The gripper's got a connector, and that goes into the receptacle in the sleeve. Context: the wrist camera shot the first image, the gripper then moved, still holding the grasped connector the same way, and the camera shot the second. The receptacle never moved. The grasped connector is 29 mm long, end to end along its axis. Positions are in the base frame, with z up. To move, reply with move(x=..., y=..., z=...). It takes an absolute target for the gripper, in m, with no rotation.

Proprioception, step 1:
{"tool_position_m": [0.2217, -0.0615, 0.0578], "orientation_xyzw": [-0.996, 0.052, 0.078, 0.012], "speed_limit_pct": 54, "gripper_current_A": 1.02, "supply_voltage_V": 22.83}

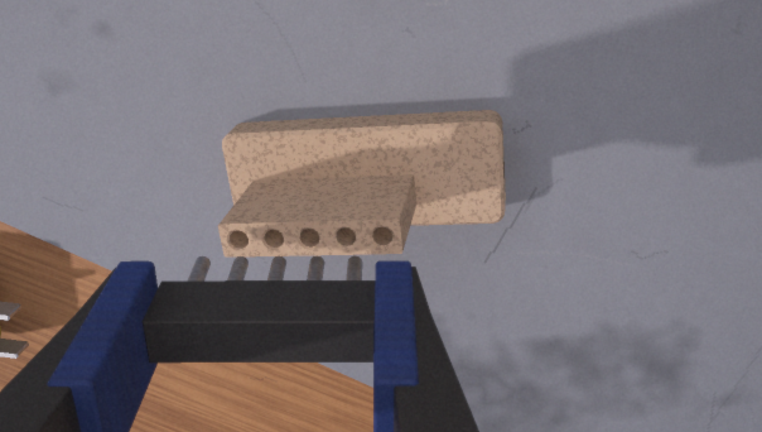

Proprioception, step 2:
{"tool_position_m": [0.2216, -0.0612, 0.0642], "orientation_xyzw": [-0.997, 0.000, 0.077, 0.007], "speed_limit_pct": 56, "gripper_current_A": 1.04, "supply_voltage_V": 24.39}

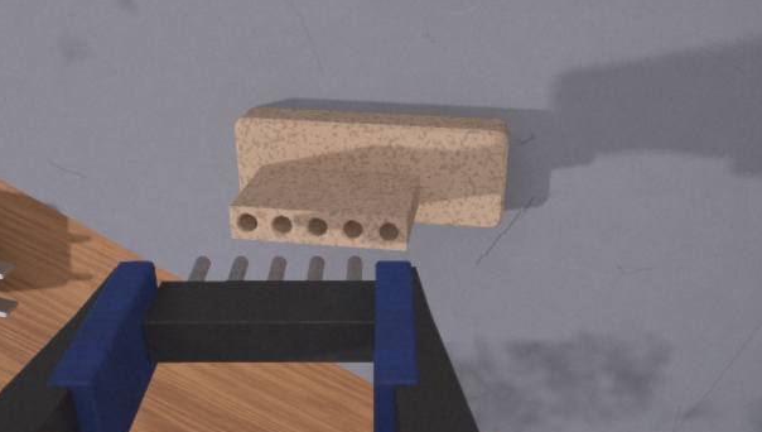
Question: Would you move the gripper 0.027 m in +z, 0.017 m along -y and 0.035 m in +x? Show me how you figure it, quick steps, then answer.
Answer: Now at [0.2216, -0.0612, 0.0642]
Move by [0.0350, -0.0170, 0.0270]
x: 0.2216 + 0.0350 = 0.2566
y: -0.0612 - 0.0170 = -0.0782
z: 0.0642 + 0.0270 = 0.0912
Final answer: move(x=0.2566, y=-0.0782, z=0.0912)
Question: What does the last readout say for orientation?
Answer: [-0.997, 0.000, 0.077, 0.007]
